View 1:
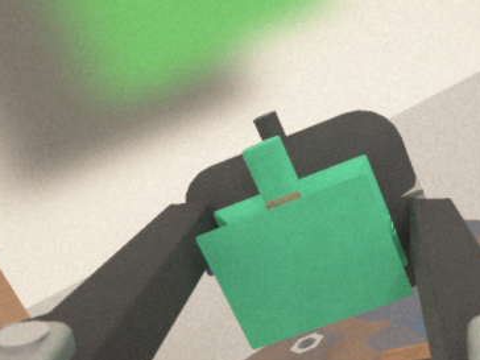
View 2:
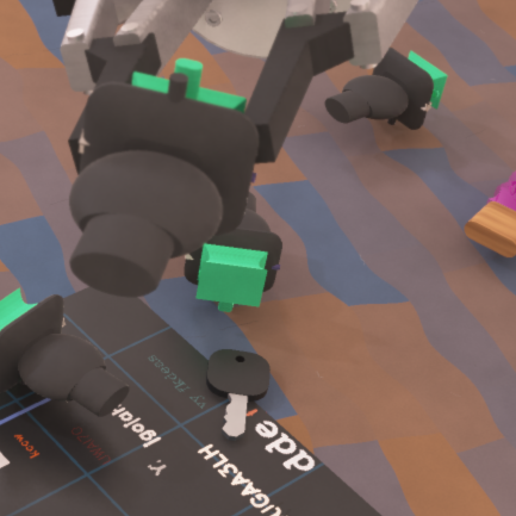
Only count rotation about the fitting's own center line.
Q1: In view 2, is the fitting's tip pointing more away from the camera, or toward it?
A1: toward
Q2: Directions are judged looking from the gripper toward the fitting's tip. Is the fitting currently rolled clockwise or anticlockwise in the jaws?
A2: anticlockwise
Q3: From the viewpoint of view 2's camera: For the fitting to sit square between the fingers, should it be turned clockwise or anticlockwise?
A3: anticlockwise
